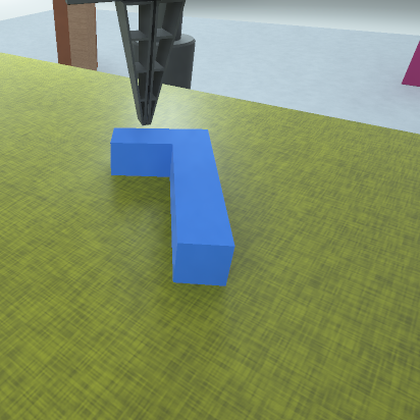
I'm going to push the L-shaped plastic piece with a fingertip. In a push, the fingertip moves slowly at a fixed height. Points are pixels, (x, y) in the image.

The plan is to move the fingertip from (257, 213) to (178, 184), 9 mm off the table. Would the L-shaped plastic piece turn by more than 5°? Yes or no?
No
